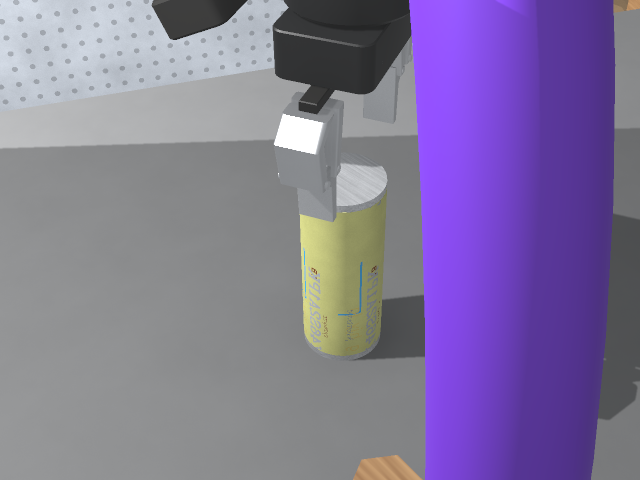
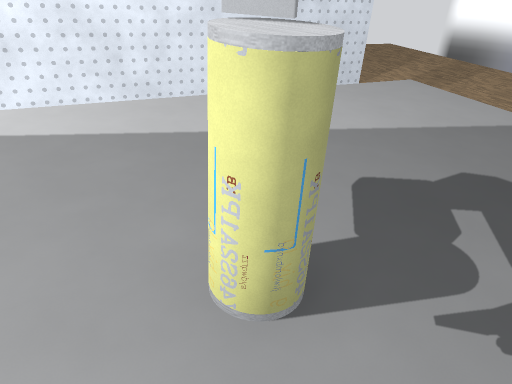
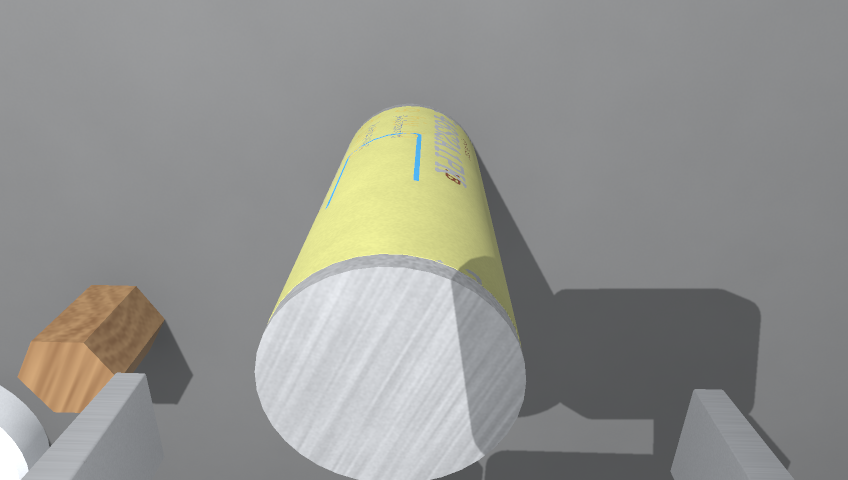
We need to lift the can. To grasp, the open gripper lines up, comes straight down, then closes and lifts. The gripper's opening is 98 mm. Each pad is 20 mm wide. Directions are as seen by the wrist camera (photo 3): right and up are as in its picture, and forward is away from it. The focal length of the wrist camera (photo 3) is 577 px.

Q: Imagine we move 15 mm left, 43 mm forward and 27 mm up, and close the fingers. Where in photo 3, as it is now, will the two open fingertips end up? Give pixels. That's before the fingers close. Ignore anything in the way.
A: (174, 261) and (549, 272)

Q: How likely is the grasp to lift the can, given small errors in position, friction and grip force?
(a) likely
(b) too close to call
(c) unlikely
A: a
